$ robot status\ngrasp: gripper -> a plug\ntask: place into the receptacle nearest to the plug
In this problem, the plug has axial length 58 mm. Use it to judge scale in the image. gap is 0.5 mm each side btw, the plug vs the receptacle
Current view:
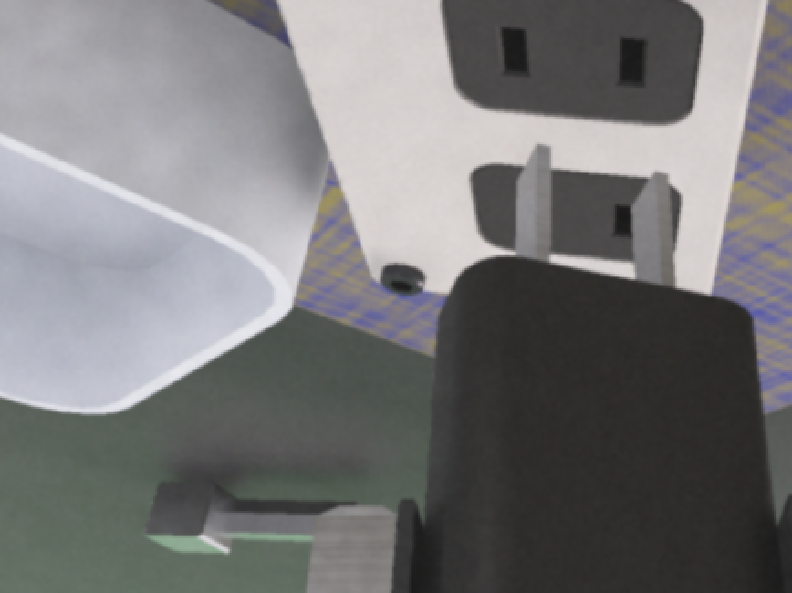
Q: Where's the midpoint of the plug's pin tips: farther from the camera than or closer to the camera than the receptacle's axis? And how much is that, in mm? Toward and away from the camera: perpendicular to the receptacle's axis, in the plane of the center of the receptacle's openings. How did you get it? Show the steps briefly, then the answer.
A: Tip at x=592, y=175, receptacle at x=571, y=58
Gap along the axis ≈ 13.4 mm
Pushed straight in, it lands at x=606, y=71
Its miss has a component of 8.3 px farther from the camera
Scale that way ≈ 5.89 px/mm
Offset = 8.3 / 5.89 = 1.4 mm
Final answer: Farther, 1.4 mm
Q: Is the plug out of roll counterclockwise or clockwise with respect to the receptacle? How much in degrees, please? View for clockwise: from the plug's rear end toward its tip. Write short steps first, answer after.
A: Across its tip, its midline runs from x=526, y=160 to x=656, y=189
Matched to the receptacle, that would run from x=523, y=175 to x=661, y=174
So it's rolled about 20° clockwise
Final answer: Clockwise, 20°
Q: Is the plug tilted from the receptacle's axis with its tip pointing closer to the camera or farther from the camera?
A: Farther
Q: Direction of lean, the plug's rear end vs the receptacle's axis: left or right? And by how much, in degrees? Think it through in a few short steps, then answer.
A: Tip at x=592, y=175
30 mm back along its center line: x=598, y=436
If it were straight, that would be at x=555, y=449
The difference has a component of 39.9 px right
At about 11.15 px/mm, that's 39.9 / 11.15 = 3.6 mm
Its rear end leans asin(3.6 / 30) = 7° that way, so its tip points left
Final answer: Right, 7°
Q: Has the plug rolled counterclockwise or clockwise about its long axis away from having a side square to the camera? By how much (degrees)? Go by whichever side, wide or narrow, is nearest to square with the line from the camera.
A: Clockwise, 21°
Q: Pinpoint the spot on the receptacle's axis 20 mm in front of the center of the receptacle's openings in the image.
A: x=547, y=216
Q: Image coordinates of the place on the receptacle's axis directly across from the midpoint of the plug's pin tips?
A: x=555, y=162
